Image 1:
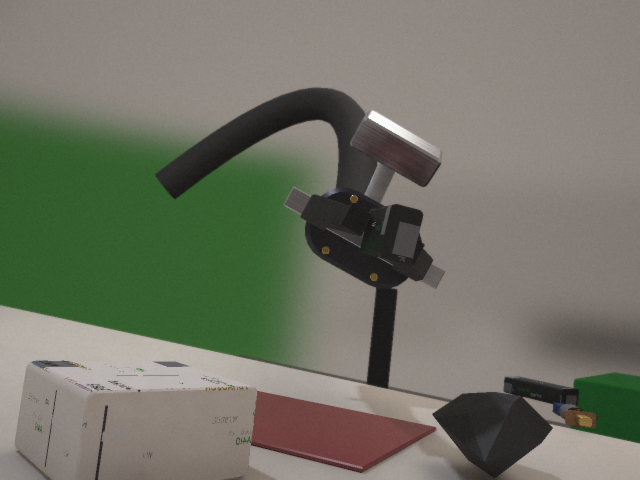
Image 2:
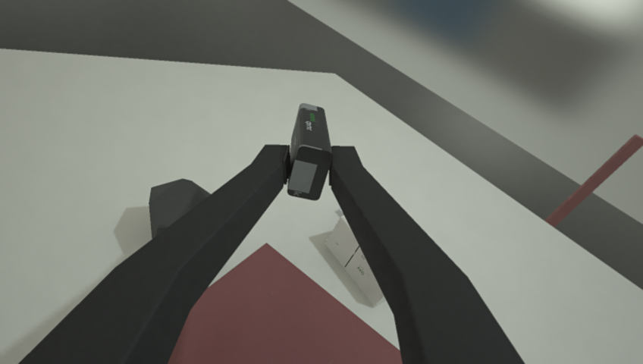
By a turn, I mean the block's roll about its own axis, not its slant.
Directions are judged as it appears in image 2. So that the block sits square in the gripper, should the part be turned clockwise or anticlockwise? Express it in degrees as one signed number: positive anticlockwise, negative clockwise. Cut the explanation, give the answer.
+15
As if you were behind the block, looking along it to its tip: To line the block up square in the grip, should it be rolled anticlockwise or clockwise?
anticlockwise
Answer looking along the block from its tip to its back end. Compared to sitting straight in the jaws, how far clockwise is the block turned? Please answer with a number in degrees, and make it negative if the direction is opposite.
-15
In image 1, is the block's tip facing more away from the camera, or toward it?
toward
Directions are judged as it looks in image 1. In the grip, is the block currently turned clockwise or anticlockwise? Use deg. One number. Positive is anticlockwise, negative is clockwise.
+15
